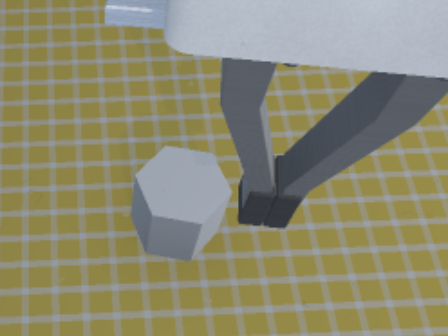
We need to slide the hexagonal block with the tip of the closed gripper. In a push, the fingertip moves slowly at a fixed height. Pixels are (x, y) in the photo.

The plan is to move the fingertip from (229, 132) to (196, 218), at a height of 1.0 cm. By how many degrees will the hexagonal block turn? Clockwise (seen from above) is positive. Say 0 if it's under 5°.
18
